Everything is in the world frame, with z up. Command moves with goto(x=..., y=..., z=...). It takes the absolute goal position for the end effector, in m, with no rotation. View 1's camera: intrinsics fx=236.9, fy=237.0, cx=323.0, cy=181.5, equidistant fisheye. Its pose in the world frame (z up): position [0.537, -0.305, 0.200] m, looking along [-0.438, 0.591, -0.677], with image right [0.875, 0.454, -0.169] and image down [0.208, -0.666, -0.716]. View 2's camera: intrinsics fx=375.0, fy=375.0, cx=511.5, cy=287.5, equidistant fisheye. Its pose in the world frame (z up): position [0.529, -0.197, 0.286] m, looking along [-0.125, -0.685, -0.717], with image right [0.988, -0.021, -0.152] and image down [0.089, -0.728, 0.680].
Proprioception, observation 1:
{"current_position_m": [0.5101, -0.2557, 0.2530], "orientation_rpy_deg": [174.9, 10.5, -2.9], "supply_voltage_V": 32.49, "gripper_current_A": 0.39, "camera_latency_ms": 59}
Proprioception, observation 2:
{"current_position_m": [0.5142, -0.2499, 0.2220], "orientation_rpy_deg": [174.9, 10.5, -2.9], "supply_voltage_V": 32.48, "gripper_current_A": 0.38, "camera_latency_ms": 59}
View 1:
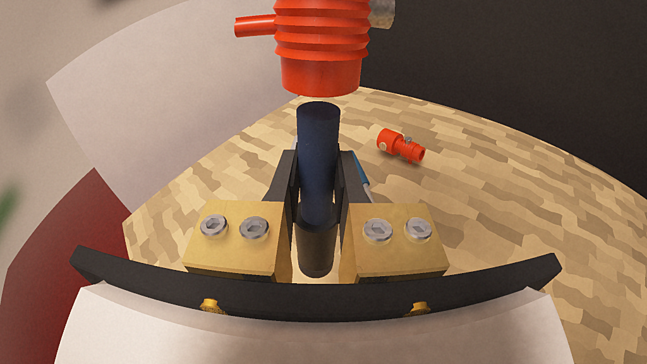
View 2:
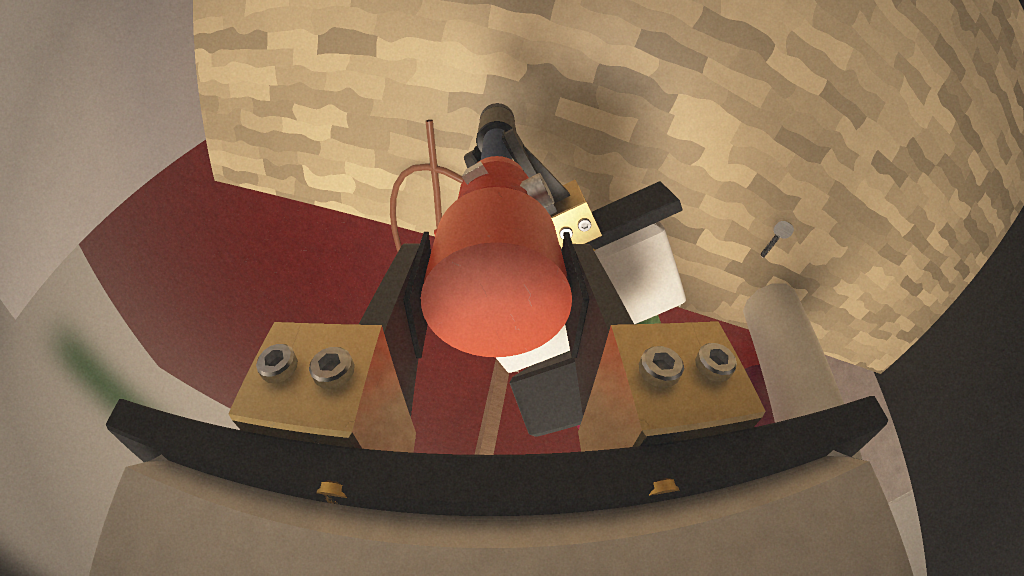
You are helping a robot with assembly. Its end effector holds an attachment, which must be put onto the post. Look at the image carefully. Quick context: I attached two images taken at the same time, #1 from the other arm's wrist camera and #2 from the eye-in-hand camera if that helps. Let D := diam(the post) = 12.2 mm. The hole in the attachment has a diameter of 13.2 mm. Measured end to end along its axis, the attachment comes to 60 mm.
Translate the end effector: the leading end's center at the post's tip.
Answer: goto(x=0.5126, y=-0.2509, z=0.2143)
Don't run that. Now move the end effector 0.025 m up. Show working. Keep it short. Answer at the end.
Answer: Now at [0.5142, -0.2499, 0.2220]
Move by [0.0000, 0.0000, 0.0250]
x: 0.5142 + 0.0000 = 0.5142
y: -0.2499 + 0.0000 = -0.2499
z: 0.2220 + 0.0250 = 0.2470
Answer: goto(x=0.5142, y=-0.2499, z=0.2470)
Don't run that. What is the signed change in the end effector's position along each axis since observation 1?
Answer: [0.0041, 0.0058, -0.0310]
